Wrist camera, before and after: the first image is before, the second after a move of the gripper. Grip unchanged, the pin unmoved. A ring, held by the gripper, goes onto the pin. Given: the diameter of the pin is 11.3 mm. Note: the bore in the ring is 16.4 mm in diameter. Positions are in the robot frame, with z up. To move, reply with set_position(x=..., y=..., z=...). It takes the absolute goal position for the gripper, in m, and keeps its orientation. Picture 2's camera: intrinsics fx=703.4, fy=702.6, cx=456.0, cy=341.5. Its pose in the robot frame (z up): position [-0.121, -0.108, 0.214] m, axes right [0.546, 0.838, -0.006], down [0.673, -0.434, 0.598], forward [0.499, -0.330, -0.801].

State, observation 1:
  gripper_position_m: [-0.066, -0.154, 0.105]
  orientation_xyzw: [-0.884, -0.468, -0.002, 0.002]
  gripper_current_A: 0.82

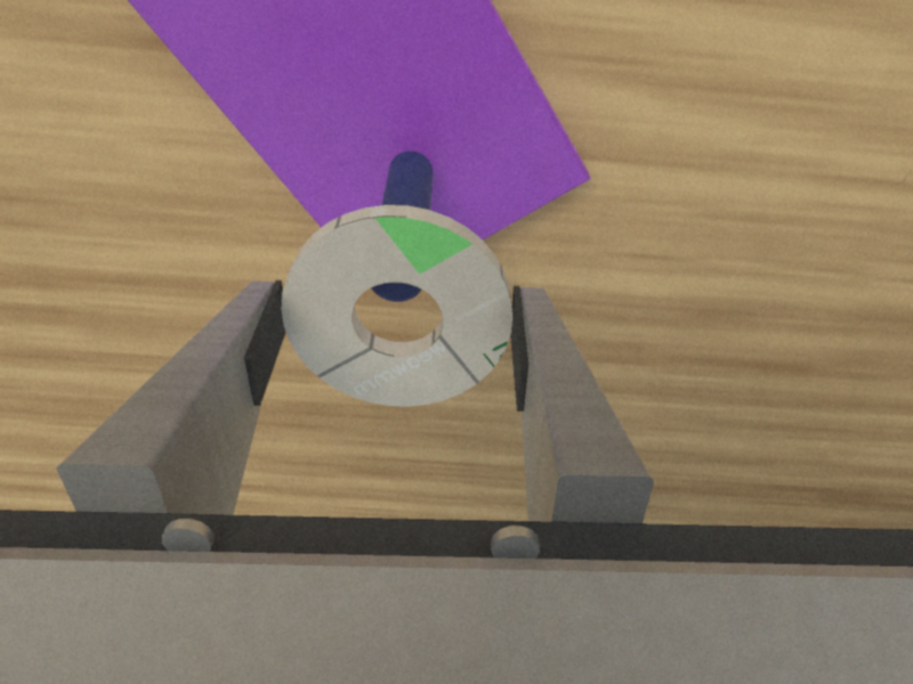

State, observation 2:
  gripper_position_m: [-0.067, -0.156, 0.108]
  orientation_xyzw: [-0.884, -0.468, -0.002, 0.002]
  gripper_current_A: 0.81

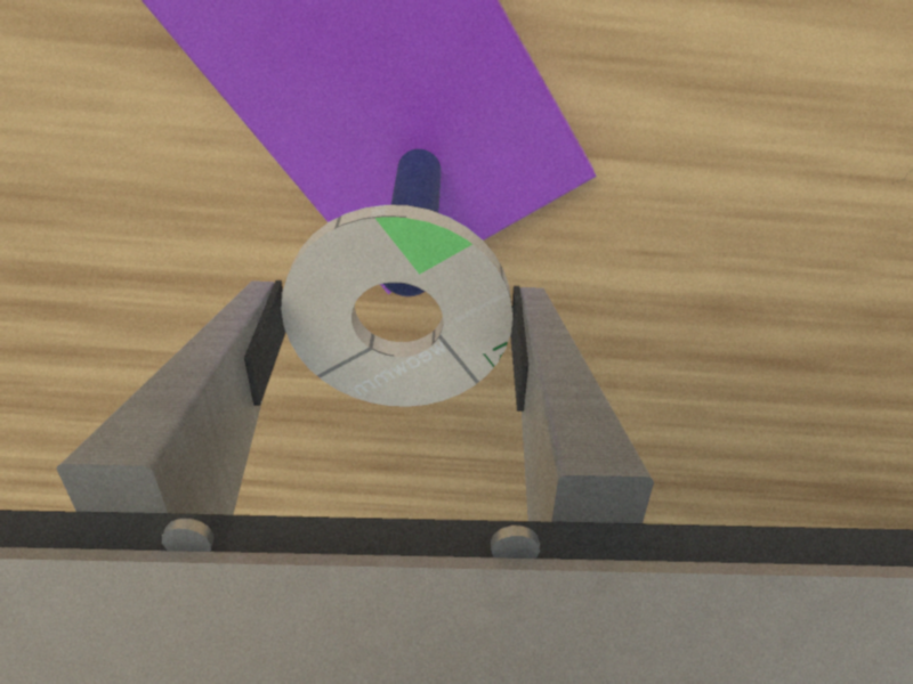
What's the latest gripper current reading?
0.81 A
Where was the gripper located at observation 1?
[-0.066, -0.154, 0.105]
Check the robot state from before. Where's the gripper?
[-0.067, -0.156, 0.108]
